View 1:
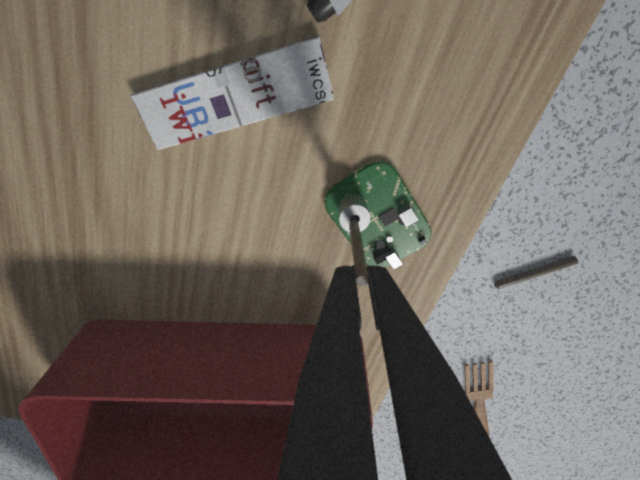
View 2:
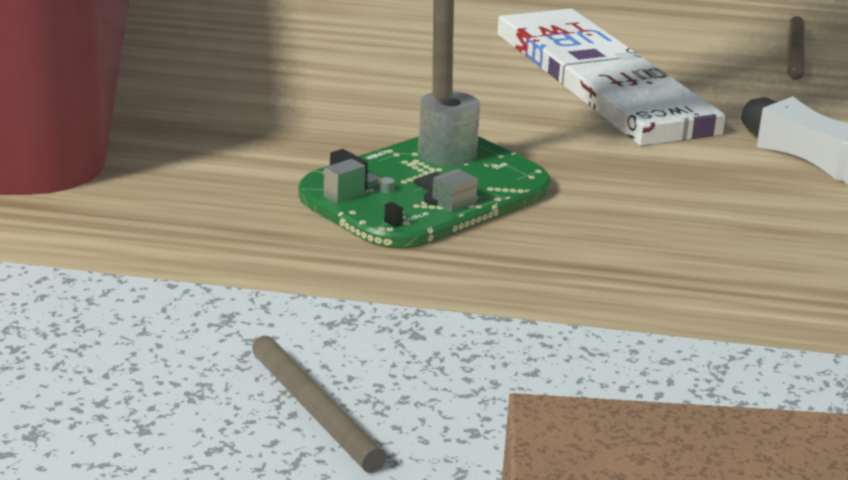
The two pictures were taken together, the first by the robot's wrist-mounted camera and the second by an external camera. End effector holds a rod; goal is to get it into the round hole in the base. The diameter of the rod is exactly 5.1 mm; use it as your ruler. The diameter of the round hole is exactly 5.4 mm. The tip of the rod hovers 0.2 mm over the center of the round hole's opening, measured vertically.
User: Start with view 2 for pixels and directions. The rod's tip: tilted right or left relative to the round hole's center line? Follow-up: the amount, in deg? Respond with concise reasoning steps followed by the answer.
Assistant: Tip at (442, 100)
20 mm back along its center line: (443, 24)
If it were straight, that would be at (446, 24)
The difference has a component of 3.4 px left
At about 4.12 px/mm, that's 3.4 / 4.12 = 0.8 mm
Its back end leans asin(0.8 / 20) = 2° that way, so its tip points right
=> right, 2°
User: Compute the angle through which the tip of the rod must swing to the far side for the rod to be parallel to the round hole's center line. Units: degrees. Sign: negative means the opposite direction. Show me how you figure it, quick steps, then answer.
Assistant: If it were straight, the rod would be seen about 67° from end-on
It's seen about 67° from end-on
Its back end leans 67 - 67 = 0°
=> 0
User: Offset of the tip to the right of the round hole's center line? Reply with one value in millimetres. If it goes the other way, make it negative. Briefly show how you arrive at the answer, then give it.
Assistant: Tip at (442, 100), round hole at (450, 102)
Gap along the axis ≈ 0.2 mm
Pushed straight in, it lands at (442, 101)
Its miss has a component of 8.1 px left
Scale that way ≈ 4.02 px/mm
Offset = 8.1 / 4.02 = 2.0 mm
=> -2.0
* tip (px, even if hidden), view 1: (353, 222)
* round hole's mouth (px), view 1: (354, 219)
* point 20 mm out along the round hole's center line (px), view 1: (358, 239)
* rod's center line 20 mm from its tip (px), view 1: (357, 245)
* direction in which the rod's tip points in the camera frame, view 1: [0.00, -0.53, 0.85]
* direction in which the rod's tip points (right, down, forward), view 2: [-0.01, 0.88, 0.47]
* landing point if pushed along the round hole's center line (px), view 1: (353, 222)
